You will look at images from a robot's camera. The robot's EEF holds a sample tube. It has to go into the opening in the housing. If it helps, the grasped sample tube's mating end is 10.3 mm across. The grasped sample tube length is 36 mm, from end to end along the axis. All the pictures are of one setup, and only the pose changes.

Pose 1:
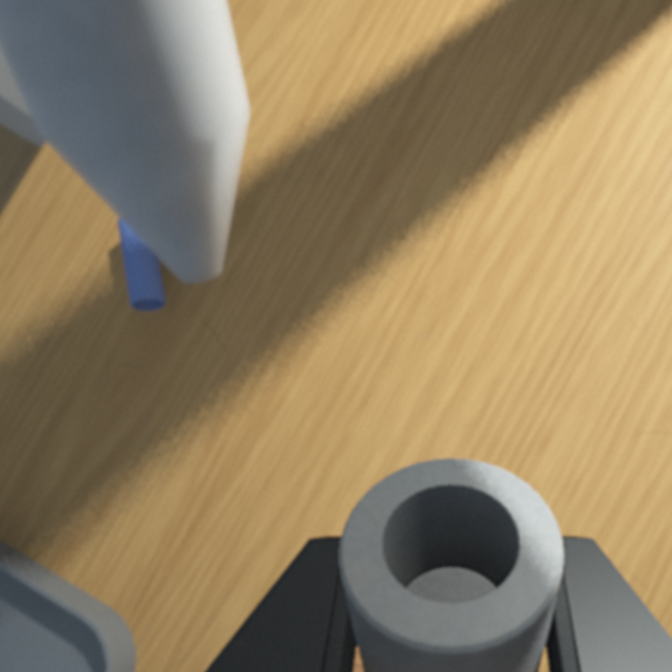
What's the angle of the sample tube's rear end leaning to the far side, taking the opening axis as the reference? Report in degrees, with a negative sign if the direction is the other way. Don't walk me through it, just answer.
0

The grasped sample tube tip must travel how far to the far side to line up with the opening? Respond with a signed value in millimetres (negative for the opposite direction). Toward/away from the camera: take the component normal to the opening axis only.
-4.2
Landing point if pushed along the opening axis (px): (285,536)
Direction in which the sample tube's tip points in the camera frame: [0.00, 0.77, 0.63]

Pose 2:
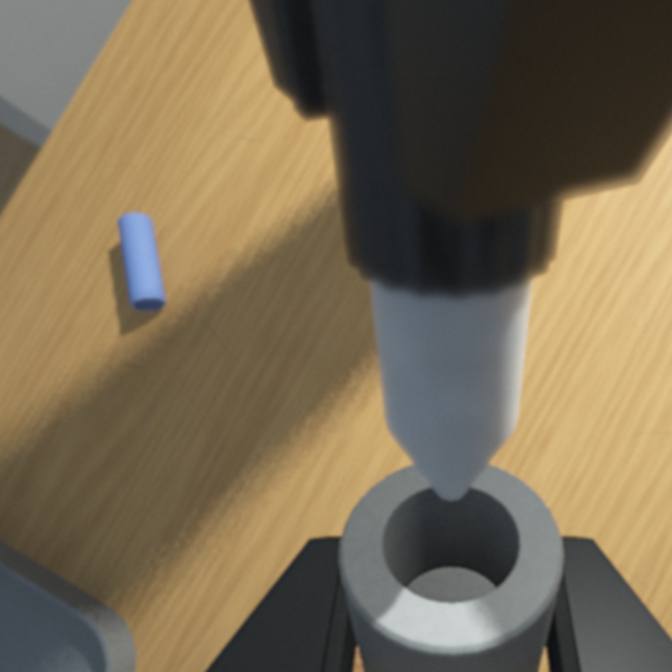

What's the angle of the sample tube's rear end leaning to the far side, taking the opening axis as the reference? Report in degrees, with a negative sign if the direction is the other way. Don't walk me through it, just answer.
0

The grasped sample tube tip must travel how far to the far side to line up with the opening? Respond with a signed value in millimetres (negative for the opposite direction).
0.0
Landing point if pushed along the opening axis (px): (451,538)
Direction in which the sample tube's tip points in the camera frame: [0.00, 0.77, 0.63]

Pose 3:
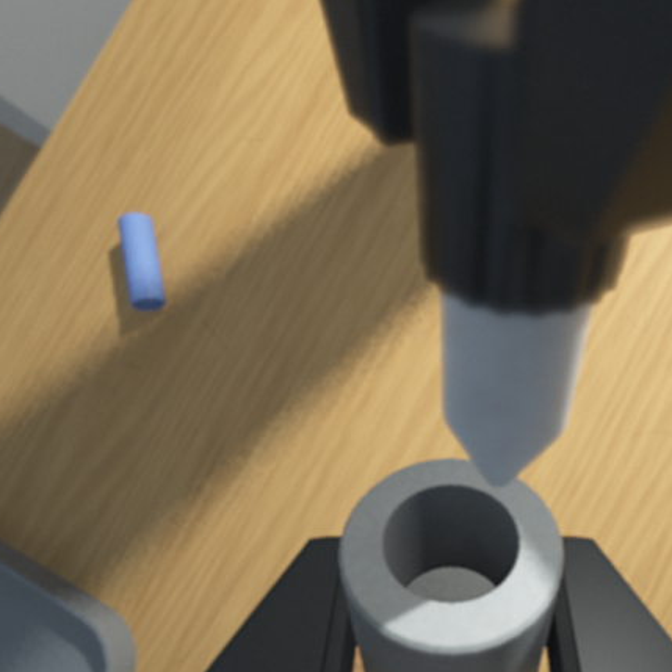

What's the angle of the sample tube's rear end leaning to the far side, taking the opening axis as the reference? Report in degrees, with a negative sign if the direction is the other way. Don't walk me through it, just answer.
-4

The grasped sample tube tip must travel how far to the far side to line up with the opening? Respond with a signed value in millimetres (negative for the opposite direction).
-2.8
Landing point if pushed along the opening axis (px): (494,517)
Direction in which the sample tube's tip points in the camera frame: [0.00, 0.73, 0.69]

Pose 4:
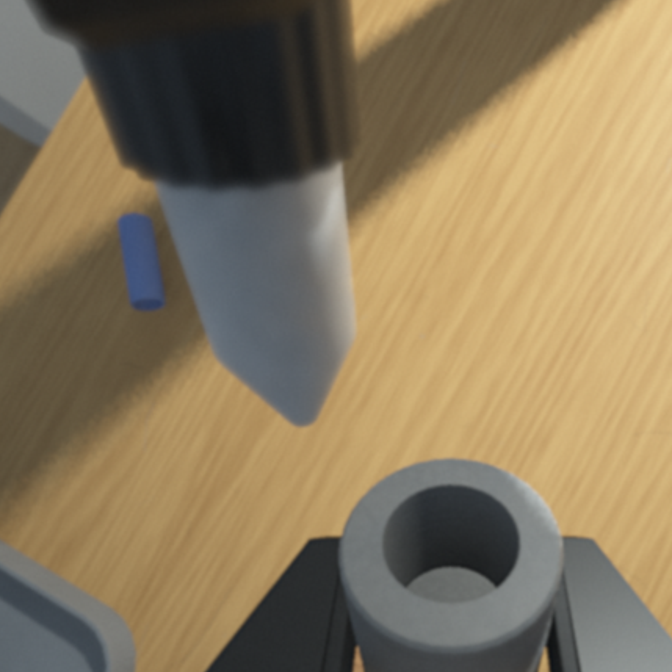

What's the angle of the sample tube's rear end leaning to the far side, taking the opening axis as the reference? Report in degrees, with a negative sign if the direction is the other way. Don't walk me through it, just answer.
-6

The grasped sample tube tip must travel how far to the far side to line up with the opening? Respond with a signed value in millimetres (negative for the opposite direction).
-5.2
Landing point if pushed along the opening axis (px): (326,514)
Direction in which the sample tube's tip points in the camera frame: [-0.05, 0.71, 0.70]
